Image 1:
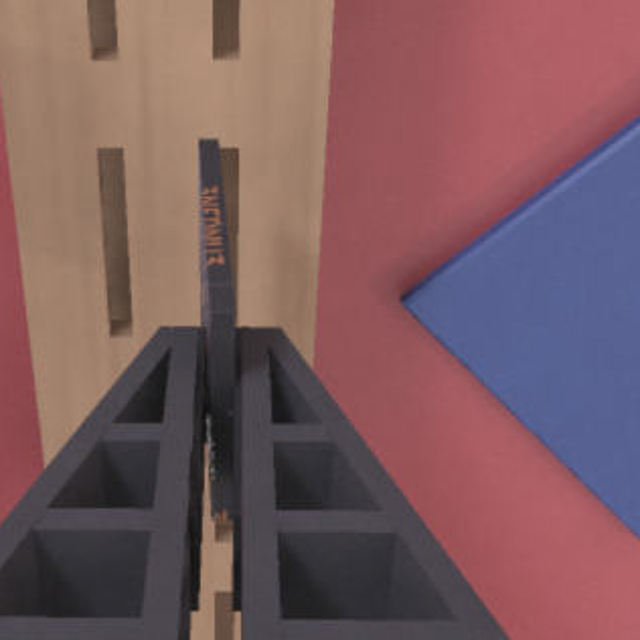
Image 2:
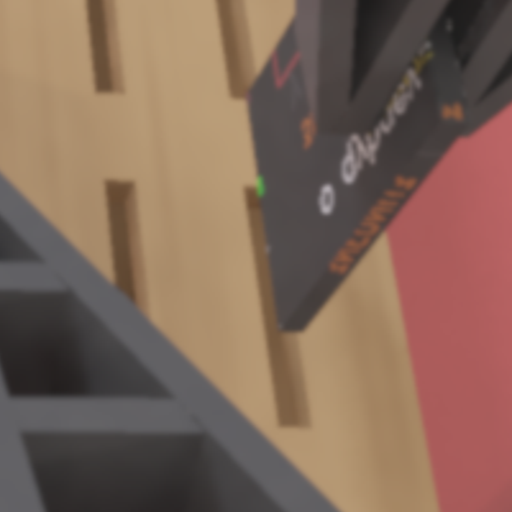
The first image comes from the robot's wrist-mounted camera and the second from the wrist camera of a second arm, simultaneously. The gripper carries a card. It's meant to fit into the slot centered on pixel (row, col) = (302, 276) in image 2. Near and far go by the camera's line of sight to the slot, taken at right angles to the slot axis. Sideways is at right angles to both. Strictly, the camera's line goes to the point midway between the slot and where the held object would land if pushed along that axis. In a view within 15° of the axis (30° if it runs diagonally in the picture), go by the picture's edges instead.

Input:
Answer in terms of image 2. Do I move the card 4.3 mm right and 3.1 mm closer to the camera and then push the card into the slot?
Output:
Not yet. Tilt the card's tail end 2° left, pivoting on its leading end. Then make that move, and push it straight in.

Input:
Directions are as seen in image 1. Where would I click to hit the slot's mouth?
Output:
(225, 247)

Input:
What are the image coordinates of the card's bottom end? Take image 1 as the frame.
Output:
(209, 239)

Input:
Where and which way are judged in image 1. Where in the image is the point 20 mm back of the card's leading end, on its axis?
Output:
(216, 346)

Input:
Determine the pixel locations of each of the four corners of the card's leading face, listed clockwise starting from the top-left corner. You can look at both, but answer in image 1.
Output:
(198, 138), (218, 137), (218, 330), (200, 330)

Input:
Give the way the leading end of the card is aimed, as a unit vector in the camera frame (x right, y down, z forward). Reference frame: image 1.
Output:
[-0.05, -0.64, 0.77]

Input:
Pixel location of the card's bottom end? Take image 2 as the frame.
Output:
(272, 211)

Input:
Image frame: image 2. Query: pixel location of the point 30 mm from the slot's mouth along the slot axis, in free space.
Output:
(402, 104)

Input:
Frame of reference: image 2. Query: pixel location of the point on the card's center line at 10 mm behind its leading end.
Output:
(315, 149)

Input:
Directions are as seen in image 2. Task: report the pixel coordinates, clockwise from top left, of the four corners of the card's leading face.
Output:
(244, 97), (267, 98), (302, 334), (277, 332)

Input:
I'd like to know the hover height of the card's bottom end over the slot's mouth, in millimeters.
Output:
7.1

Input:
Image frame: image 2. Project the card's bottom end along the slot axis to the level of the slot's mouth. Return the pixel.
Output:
(247, 254)

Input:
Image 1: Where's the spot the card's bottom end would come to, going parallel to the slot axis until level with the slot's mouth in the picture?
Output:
(208, 208)
